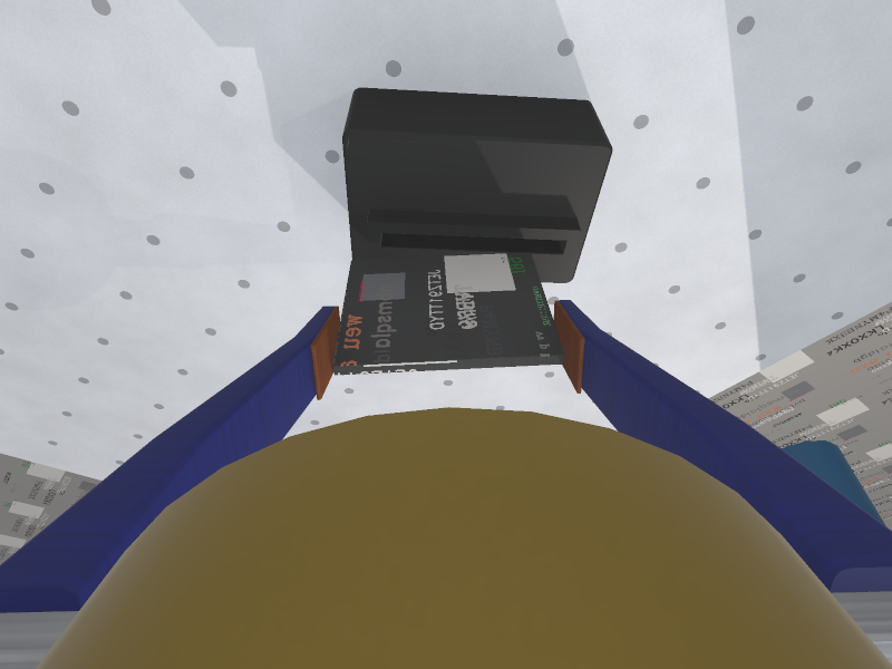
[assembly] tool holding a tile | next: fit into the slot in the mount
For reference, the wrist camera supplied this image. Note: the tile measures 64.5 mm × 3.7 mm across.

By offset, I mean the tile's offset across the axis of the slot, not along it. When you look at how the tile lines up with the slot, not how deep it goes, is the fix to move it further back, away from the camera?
No

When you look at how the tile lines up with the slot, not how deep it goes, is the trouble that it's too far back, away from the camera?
Yes

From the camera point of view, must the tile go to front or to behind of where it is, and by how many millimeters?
To front, 3.0 mm

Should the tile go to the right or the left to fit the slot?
It should go to the right.

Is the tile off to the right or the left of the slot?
It's off to the left.

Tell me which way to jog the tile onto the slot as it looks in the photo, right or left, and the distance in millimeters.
Right, 11.9 millimeters

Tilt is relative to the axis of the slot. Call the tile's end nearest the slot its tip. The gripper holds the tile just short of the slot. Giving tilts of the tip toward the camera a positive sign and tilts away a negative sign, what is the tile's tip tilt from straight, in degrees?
-8°

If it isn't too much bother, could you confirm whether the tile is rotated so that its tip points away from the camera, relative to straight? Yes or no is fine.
Yes

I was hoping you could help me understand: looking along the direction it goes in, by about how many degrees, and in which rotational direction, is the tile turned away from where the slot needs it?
5° counterclockwise

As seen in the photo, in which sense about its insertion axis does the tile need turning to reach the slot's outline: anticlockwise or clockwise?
clockwise

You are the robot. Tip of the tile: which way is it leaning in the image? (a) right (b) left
b
